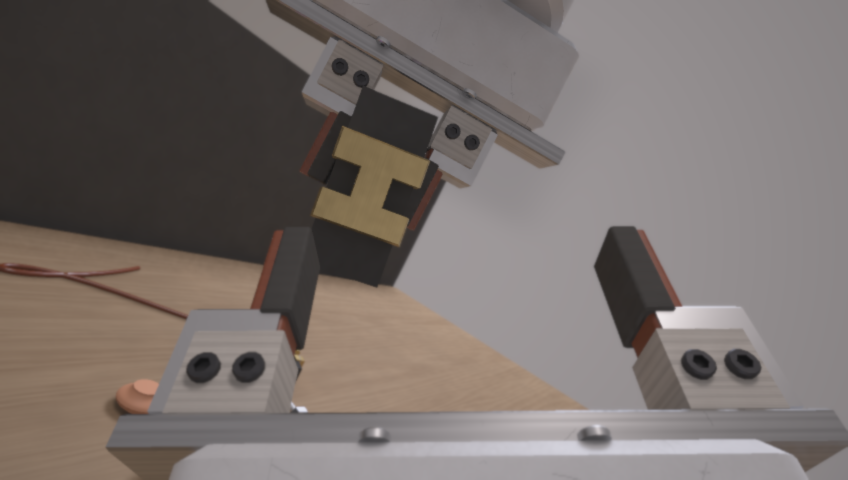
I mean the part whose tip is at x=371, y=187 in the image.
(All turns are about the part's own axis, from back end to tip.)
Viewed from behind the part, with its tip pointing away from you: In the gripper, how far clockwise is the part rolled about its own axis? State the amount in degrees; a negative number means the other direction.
8
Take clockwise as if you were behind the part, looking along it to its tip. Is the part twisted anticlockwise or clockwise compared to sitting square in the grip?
Clockwise
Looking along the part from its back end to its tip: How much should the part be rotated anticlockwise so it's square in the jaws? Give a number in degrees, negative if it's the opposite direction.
8
